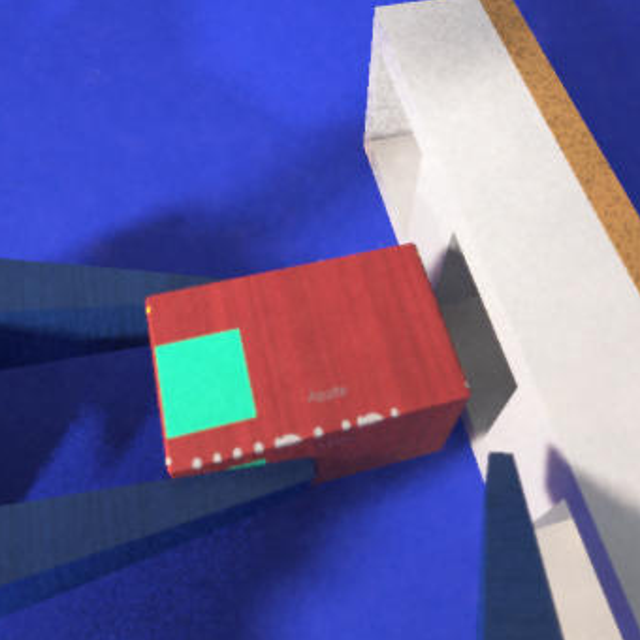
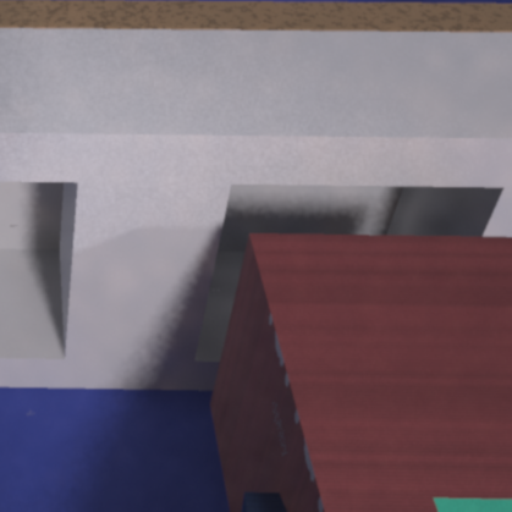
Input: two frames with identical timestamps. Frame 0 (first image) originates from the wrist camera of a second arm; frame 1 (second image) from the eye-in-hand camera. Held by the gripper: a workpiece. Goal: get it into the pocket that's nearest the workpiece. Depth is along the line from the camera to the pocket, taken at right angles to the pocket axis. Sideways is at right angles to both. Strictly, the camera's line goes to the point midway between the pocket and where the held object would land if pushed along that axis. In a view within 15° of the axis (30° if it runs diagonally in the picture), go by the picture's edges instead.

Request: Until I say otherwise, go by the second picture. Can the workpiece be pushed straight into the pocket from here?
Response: Yes. It's lined up and straight, so slide it straight in.

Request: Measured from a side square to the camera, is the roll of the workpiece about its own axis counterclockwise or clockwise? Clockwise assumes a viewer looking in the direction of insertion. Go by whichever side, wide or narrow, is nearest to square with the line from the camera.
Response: clockwise
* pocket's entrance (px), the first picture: (467, 341)
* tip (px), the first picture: (430, 349)
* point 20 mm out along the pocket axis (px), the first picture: (394, 358)
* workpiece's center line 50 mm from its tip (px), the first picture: (238, 395)
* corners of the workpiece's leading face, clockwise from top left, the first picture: (416, 245), (471, 393), (443, 445), (400, 317)
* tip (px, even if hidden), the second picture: (352, 324)
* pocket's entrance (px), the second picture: (336, 281)
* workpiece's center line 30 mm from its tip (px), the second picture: (406, 479)
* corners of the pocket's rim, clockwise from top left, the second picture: (231, 184), (504, 187), (425, 364), (194, 361)
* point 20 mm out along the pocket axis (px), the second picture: (367, 371)
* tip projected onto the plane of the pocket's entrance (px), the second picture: (336, 280)
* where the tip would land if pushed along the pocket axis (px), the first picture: (467, 340)
